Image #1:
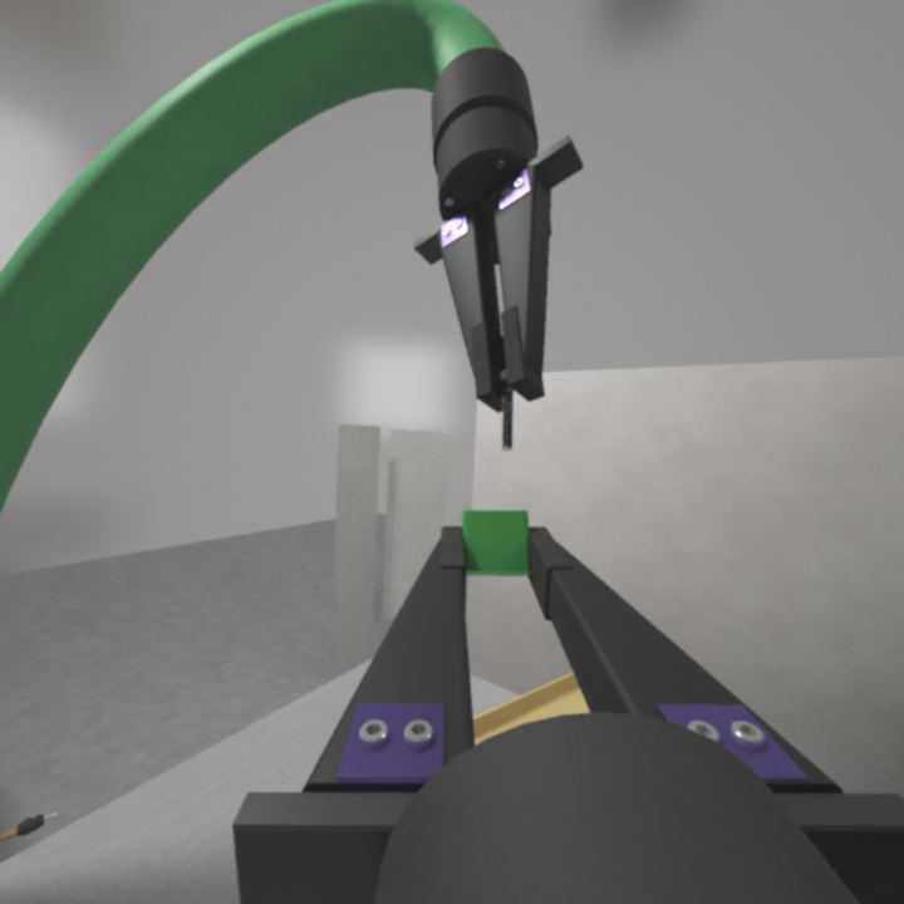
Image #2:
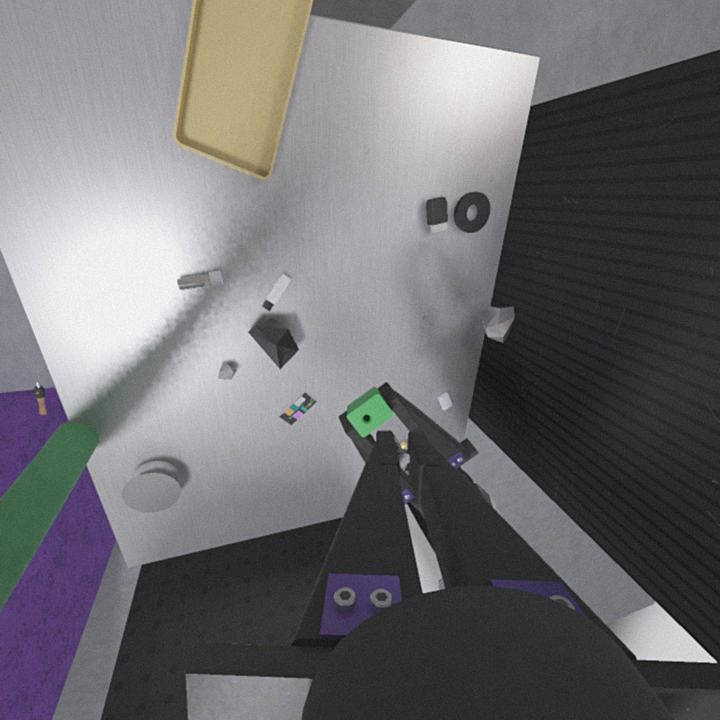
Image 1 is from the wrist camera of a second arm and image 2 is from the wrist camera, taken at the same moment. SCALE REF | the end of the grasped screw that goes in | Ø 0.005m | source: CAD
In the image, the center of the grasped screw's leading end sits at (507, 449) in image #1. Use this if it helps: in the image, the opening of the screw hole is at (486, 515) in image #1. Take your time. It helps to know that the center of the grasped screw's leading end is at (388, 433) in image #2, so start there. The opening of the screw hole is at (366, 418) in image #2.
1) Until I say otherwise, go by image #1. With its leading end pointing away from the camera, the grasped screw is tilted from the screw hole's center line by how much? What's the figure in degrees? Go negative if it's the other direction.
2
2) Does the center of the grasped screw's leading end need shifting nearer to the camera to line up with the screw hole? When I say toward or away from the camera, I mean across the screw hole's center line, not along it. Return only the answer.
no
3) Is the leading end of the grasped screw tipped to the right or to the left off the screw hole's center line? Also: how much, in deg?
3° left
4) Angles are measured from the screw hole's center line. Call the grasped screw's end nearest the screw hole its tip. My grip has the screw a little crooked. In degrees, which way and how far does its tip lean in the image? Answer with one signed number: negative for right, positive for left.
3°
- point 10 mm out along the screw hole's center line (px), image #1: (485, 493)
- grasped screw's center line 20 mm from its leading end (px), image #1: (508, 409)
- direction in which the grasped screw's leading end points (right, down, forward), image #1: [-0.06, 0.95, -0.32]
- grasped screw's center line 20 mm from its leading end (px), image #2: (395, 445)
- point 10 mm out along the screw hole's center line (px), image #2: (367, 423)
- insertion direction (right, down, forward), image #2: [-0.04, -0.14, 0.99]
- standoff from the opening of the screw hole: 28.6 mm
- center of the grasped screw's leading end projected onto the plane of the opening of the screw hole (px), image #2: (384, 419)
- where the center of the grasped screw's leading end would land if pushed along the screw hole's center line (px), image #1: (509, 511)
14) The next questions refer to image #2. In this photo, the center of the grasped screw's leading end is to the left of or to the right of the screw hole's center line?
right
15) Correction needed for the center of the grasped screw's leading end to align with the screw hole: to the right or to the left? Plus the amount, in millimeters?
11.6 mm left
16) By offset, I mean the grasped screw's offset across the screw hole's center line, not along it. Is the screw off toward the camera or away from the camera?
away from the camera
